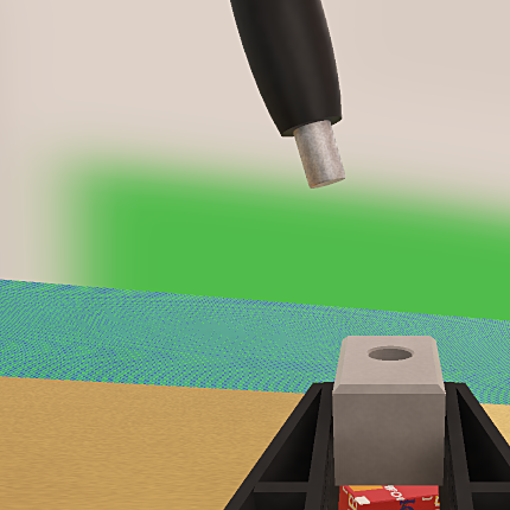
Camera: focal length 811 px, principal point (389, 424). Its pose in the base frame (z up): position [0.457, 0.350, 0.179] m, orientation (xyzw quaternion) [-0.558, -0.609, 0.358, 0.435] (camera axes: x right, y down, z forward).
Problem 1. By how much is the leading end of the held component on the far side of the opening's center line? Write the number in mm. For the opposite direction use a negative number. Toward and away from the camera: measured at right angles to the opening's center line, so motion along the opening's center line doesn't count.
15.5
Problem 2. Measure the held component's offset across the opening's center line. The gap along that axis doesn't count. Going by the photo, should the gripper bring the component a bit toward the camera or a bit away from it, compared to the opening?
A bit toward the camera, 15.5 mm.
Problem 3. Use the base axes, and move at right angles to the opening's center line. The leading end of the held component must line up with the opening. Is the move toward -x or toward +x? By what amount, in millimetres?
+x, 15.1 mm
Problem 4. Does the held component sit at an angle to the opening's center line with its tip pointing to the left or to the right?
right
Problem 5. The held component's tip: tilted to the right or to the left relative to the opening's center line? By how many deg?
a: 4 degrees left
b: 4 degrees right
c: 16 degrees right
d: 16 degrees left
c
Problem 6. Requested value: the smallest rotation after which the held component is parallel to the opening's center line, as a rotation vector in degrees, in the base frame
[-16, 11, 2]
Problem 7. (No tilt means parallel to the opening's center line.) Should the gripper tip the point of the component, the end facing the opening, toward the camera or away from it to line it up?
Away from it
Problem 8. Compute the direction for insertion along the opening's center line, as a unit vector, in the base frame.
[-0.02, 0.13, -0.99]
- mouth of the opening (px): (390, 353)
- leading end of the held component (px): (327, 183)
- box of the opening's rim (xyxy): [368, 346, 412, 359]
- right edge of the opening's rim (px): (412, 352)
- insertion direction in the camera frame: [0.00, 0.92, 0.39]
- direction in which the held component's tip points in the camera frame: [0.27, 0.94, 0.19]
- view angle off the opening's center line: 72 degrees
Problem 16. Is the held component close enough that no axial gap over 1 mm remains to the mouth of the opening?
no
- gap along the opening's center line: 25.5 mm
